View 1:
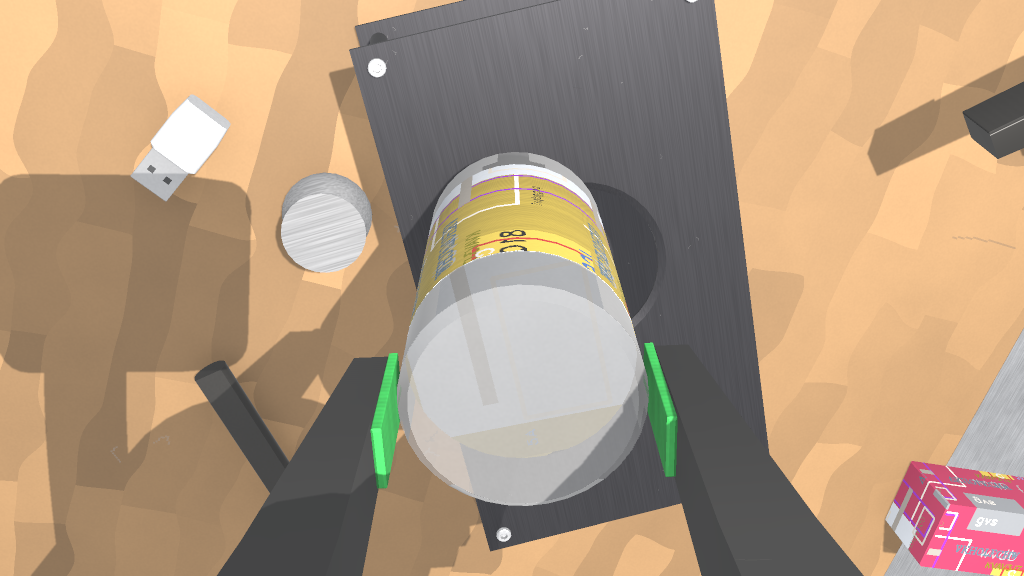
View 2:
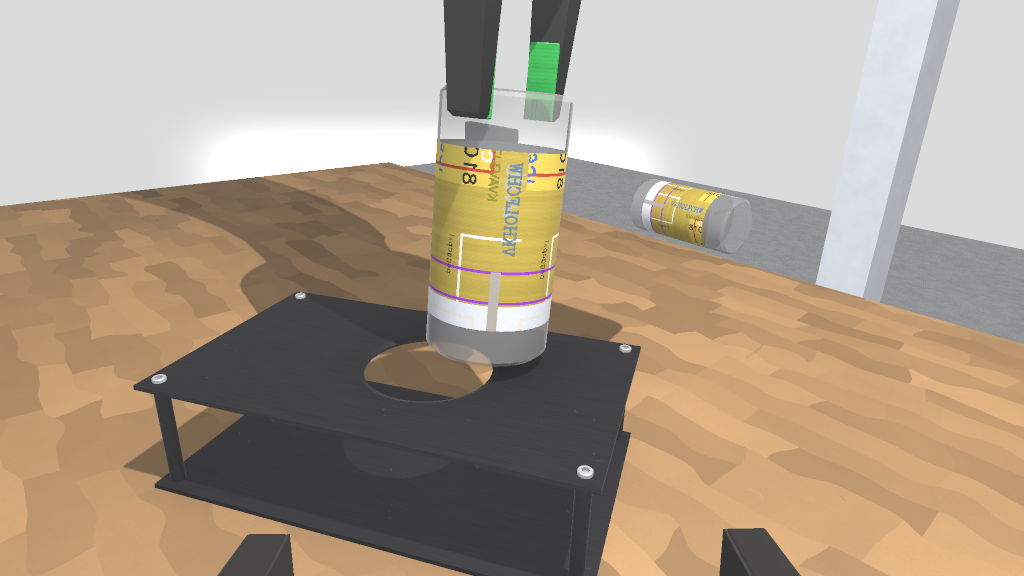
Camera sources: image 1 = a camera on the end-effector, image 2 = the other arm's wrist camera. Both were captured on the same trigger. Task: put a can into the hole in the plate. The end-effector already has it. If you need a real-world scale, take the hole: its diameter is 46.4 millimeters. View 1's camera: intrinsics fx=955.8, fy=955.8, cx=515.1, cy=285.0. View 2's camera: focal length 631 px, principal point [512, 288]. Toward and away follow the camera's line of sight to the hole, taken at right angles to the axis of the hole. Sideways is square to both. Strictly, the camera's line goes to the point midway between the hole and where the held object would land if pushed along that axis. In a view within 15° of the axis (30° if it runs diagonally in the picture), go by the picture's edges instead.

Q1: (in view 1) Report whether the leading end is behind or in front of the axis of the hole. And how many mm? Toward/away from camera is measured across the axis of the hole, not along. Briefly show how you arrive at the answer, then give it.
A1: View 1: leading end at [516, 232], hole at [576, 270]
View 2: leading end at [485, 344], hole at [429, 365]
Let g be the gap along the axis, d the offset away from view 1's camera, and s the offset to the right in view 1
s ≈ -11.2 mm
In view 1 it looks -15.6 mm out along the axis: 0.42 g + 0.91 d + 0.05 s = -15.6
In view 2 it looks 7.1 mm out along the axis: 0.88 g + 0.13 d - 0.46 s = 7.1
Solving: g = 5.0 mm, d = -18.8 mm
=> In front, 18.8 mm

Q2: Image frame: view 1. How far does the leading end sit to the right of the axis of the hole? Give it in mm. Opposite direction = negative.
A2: -11.2

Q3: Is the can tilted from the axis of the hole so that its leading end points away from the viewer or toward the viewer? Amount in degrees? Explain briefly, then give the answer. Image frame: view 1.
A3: Leading end at [516, 232]
50 mm back along its center line: [519, 310]
If it were straight, that would be at [543, 311]
The difference has a component of 9.9 px toward the viewer
At about 4.19 px/mm, that's 9.9 / 4.19 = 2.4 mm
Its tail end leans asin(2.4 / 50) = 3° that way, so its leading end points away from the viewer
=> Away, 3°

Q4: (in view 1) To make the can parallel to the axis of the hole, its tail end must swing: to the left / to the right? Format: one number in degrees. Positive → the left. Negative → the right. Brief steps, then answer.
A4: Leading end at [516, 232]
50 mm back along its center line: [519, 310]
If it were straight, that would be at [543, 311]
The difference has a component of 22.0 px to the left
At about 4.64 px/mm, that's 22.0 / 4.64 = 4.7 mm
Its tail end leans asin(4.7 / 50) = 5° that way, so its leading end points to the right
=> -5
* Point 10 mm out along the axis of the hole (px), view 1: [583, 284]
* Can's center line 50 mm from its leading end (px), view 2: [497, 212]
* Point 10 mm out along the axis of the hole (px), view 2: [428, 340]
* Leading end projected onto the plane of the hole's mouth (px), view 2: [485, 356]
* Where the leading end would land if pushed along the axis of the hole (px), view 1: [514, 226]

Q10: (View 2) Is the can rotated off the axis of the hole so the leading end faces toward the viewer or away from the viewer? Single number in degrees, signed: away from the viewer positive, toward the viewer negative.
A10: -5

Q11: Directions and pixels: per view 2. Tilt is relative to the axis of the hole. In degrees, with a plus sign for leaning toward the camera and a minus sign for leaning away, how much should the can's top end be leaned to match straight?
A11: +5°

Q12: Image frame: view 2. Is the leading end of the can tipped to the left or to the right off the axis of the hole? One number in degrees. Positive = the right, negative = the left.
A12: -4
